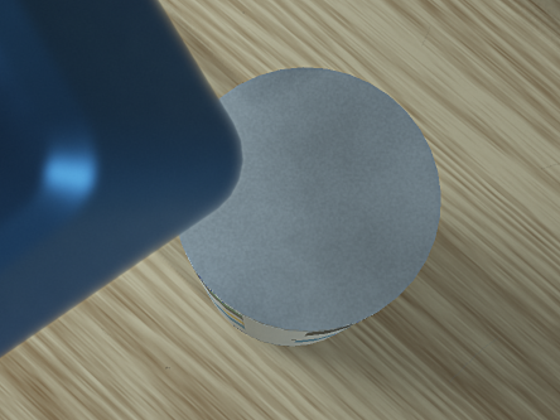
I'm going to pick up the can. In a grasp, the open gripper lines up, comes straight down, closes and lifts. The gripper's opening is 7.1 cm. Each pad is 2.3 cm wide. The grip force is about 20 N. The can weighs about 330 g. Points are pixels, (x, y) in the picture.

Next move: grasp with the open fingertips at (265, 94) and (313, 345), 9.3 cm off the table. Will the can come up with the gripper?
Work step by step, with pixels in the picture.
Way in: clear.
The fingers overlap it by 2.9 cm from their tips.
Width at the pads: 6.5 cm
Once gripped, the pads press on it head-on.
Weight: about 330 g
Center of mass: (297, 231), 0.3 cm horizontally from the middle of where it's gripped
The pads can hold that.
Answer: Yes.
